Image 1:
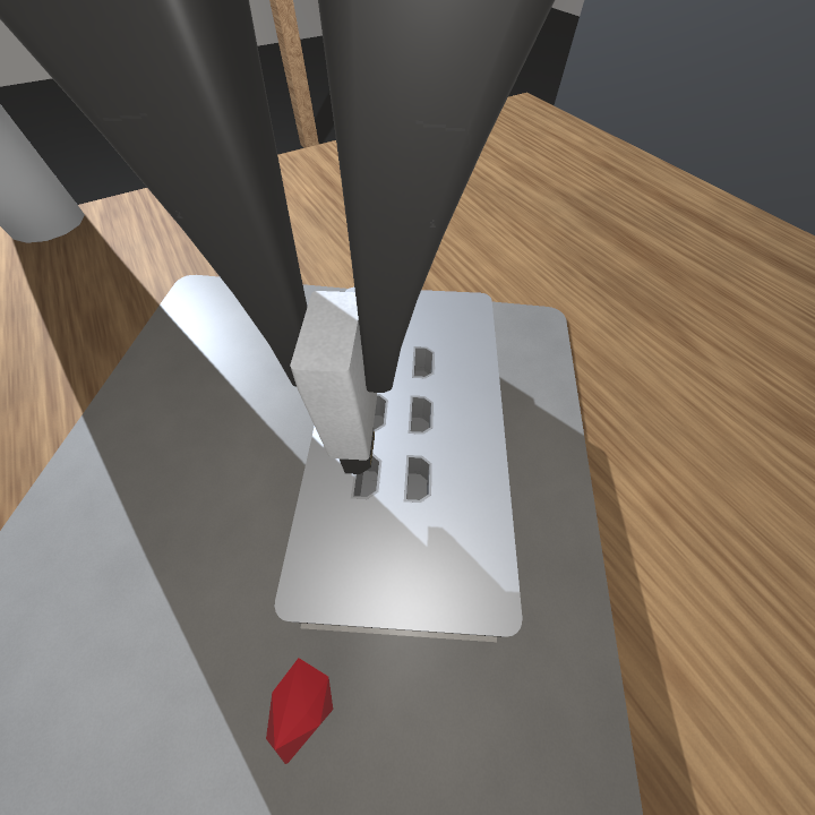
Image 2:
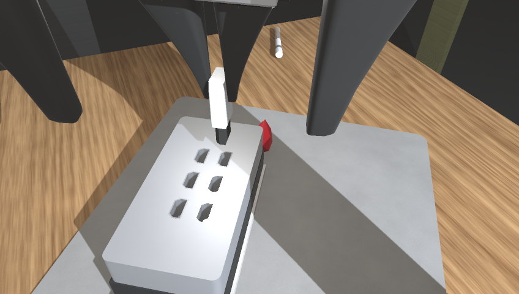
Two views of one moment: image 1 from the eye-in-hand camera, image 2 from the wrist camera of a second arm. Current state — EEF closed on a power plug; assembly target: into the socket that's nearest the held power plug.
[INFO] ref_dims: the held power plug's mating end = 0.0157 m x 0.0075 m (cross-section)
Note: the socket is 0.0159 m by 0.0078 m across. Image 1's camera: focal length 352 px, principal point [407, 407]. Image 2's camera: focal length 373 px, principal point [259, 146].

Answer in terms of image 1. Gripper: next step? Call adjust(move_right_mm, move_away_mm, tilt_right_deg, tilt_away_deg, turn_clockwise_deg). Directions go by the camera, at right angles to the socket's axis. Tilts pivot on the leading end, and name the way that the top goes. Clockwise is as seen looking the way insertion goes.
adjust(0.0, 0.0, 0, 0, 0)
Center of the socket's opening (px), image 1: [367, 475]
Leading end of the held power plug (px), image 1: [361, 450]
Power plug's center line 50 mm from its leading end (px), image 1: [331, 339]
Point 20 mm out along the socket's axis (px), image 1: [361, 452]
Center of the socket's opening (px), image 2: [224, 158]
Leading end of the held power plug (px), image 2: [223, 137]
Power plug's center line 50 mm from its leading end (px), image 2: [219, 79]
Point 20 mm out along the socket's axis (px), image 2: [223, 139]
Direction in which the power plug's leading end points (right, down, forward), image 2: [-0.02, 0.75, 0.66]
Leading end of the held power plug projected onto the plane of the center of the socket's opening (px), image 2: [224, 158]
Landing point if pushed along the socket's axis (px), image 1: [367, 475]
